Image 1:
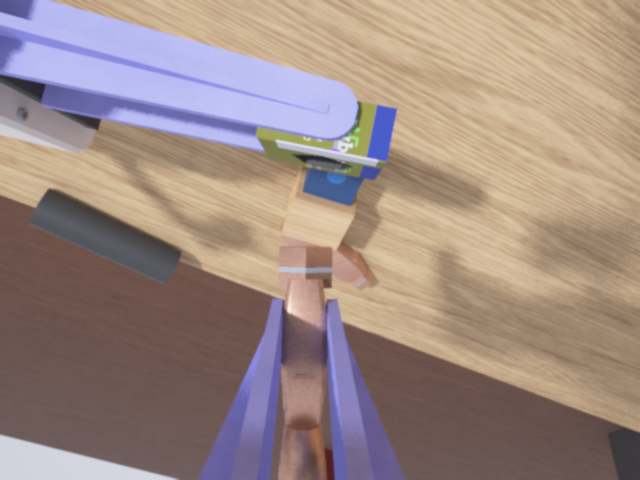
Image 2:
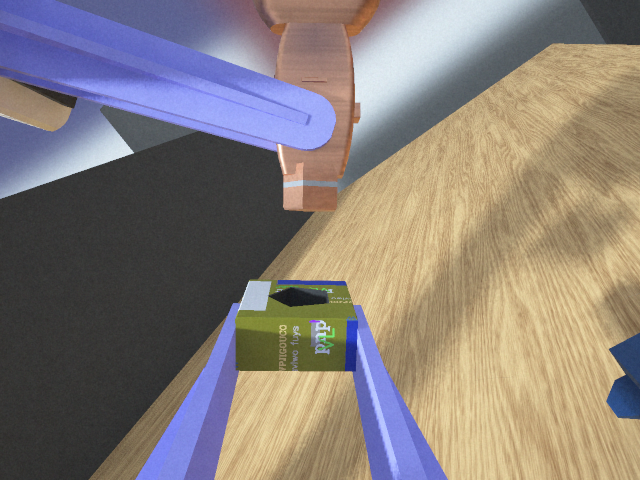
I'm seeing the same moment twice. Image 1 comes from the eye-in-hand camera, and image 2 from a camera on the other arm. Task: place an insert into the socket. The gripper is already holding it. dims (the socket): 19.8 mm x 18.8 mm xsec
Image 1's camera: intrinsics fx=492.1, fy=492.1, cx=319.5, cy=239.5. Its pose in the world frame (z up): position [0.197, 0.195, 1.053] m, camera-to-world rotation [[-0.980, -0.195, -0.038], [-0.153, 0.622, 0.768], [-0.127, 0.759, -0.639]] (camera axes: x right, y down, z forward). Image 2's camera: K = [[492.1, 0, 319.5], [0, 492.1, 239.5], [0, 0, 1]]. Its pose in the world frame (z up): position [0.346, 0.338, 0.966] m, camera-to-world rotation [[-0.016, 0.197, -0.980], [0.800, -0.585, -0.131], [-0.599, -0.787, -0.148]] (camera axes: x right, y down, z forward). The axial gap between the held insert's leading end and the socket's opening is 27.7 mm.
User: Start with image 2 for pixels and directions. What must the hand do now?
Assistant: Swing the insert's tail end 10° to the near side, pivoting on its tip. Twist it 2° counterclockwise, as seen from its tail end. Shift the insert 3.0 mm left. Then guide it straight in.
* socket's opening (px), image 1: (322, 162)
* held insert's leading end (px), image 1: (306, 246)
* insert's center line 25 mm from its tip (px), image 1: (304, 322)
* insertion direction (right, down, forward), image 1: [0.20, -0.98, 0.02]
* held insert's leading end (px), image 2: (312, 210)
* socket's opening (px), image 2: (300, 296)
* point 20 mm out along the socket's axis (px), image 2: (302, 234)
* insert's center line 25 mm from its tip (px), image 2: (313, 128)
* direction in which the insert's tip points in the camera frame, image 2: [-0.02, 1.00, 0.02]
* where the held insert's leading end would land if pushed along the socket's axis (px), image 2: (310, 296)
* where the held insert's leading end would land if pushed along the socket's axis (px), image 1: (322, 163)
